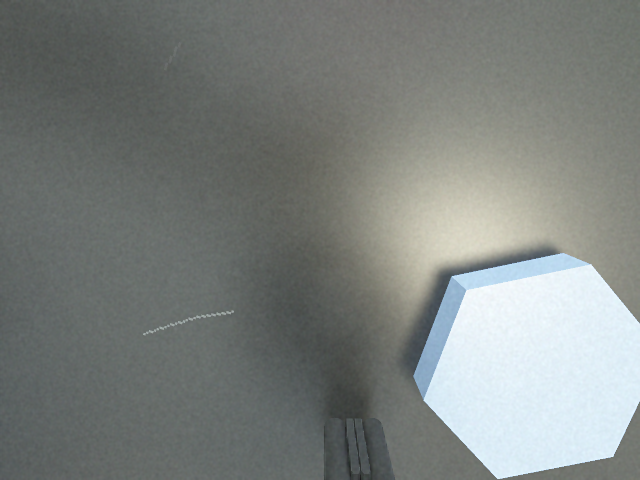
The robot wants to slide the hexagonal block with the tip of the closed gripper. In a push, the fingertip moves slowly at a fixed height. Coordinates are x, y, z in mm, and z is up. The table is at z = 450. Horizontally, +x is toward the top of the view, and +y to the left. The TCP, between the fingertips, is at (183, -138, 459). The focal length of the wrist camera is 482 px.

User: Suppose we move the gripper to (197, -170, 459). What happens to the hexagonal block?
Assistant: It slides along with almost no turn.

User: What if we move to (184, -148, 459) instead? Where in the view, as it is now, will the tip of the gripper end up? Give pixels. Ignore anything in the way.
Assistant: (390, 447)
